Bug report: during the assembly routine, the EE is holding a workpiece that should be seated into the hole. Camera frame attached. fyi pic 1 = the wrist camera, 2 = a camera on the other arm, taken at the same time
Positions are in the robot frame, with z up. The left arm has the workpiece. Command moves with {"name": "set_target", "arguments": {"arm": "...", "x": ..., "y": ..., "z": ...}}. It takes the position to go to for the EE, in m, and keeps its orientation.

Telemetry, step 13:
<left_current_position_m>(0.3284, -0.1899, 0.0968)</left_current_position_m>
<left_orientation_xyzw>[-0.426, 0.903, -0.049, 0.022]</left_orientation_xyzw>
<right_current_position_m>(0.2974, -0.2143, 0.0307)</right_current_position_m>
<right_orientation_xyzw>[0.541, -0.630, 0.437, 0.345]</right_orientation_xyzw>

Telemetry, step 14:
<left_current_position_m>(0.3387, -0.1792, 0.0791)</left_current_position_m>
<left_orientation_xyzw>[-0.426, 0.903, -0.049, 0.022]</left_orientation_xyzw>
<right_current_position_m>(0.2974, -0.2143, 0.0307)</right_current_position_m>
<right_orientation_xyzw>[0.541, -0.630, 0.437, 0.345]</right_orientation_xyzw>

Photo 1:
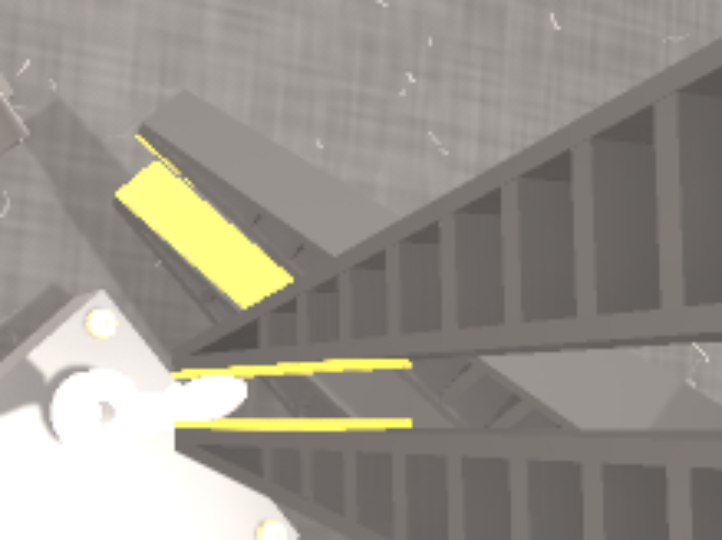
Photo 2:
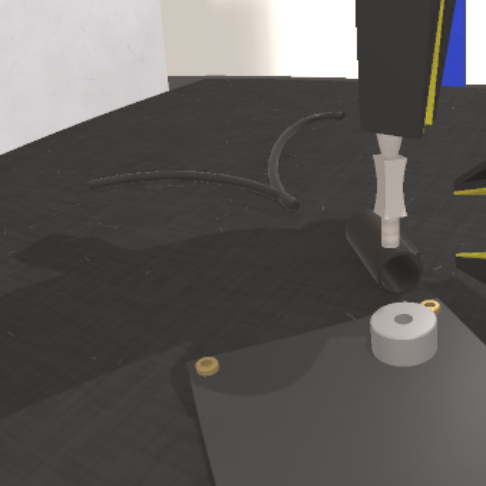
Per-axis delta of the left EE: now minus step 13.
(0.0103, 0.0107, -0.0177)

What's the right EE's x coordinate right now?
0.2974

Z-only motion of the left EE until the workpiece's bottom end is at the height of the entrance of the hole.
{"name": "set_target", "arguments": {"arm": "left", "x": 0.3387, "y": -0.1792, "z": 0.0566}}
